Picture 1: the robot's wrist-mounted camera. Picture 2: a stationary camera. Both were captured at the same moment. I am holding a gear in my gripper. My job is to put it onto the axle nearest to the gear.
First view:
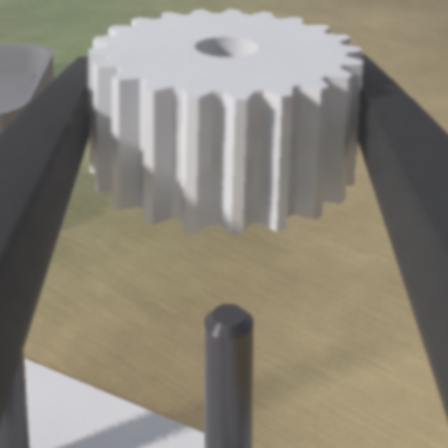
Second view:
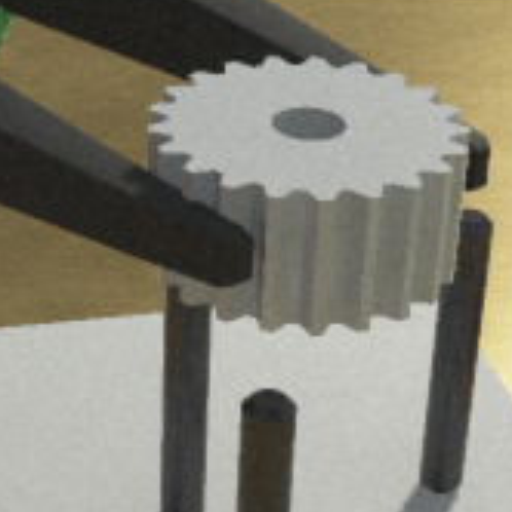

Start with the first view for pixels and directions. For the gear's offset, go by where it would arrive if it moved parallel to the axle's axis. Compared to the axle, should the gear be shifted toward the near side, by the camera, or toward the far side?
Toward the near side, 4.0 mm.
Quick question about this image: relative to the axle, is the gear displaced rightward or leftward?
It's displaced leftward.
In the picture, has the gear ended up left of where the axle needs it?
Yes
